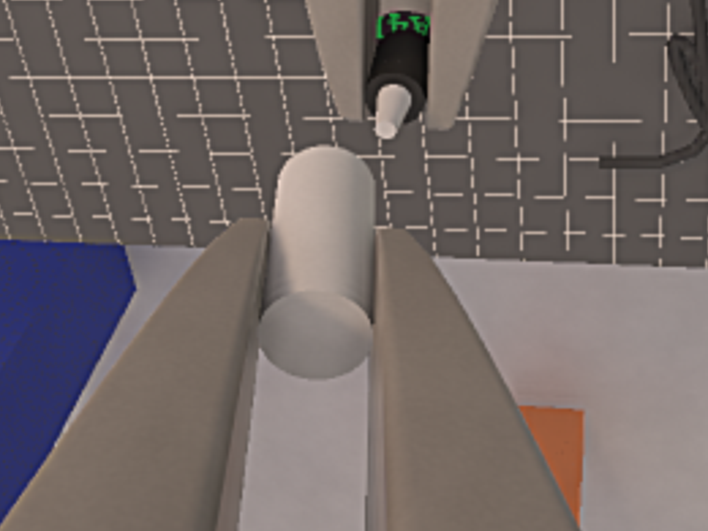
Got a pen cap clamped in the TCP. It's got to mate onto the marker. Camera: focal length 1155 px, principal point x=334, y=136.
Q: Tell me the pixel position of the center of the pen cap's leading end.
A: x=326, y=186
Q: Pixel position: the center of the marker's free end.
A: x=385, y=130
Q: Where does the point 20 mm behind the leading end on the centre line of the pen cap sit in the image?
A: x=319, y=274
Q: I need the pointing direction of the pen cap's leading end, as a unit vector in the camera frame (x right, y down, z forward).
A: [0.03, -0.51, 0.86]
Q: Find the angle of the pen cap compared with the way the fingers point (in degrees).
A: 0
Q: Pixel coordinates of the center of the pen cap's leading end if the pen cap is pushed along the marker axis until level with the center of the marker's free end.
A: x=342, y=139
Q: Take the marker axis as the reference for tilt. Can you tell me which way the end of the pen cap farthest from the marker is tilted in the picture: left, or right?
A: Right
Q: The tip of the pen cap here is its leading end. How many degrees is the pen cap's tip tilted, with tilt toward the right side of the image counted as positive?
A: -8°
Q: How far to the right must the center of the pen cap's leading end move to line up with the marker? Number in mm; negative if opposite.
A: 5.6
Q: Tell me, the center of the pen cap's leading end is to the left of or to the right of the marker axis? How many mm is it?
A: 5.6 mm left
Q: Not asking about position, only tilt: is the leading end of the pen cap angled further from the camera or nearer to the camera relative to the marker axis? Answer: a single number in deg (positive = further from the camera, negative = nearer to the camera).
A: 6
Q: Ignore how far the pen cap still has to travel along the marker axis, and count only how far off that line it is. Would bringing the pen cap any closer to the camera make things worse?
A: No
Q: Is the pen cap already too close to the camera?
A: No
